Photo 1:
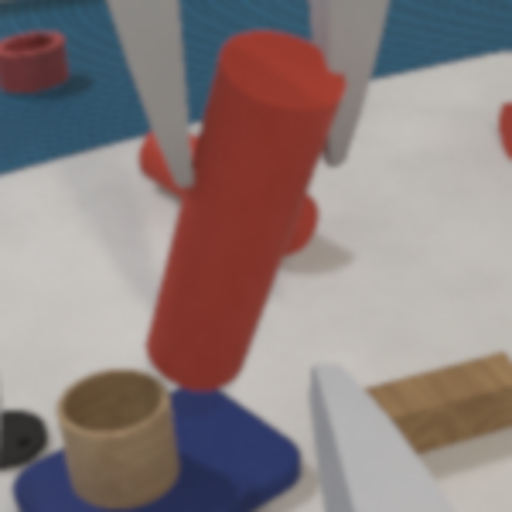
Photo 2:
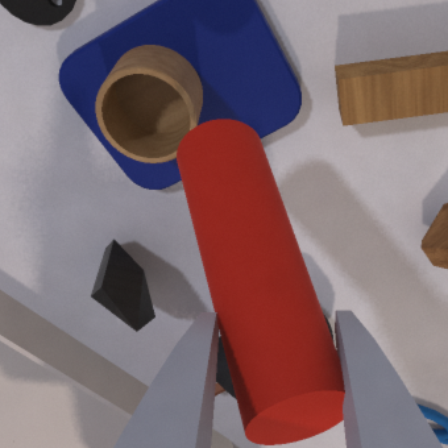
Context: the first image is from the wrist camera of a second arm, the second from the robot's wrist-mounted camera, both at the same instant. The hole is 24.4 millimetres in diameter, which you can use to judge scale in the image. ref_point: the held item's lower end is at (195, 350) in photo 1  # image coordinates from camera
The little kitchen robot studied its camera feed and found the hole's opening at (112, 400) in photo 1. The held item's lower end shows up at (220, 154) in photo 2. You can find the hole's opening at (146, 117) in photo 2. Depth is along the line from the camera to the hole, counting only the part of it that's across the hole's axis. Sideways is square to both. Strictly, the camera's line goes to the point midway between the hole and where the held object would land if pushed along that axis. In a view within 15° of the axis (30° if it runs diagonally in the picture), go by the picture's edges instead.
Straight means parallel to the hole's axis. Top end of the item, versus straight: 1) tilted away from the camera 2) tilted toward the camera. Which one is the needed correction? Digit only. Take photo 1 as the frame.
1
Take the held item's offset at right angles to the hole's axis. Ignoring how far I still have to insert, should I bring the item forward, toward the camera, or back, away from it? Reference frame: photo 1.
I should bring it back.
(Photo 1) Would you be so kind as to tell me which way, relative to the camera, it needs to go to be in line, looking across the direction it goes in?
Away from the camera
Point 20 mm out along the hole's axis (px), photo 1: (100, 331)
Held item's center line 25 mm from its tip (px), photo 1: (217, 277)
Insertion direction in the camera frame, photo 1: [0.05, 0.81, 0.58]
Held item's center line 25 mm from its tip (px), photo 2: (240, 220)
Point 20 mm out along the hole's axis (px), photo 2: (134, 145)
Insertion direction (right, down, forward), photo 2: [-0.09, -0.62, 0.78]
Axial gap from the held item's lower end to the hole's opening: 14 mm
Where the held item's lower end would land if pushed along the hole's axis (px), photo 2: (223, 135)
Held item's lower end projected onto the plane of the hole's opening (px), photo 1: (201, 398)
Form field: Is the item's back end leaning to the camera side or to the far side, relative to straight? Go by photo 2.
The back end leans 12.8° to the far side.
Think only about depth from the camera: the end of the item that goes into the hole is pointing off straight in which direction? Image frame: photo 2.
Toward the camera
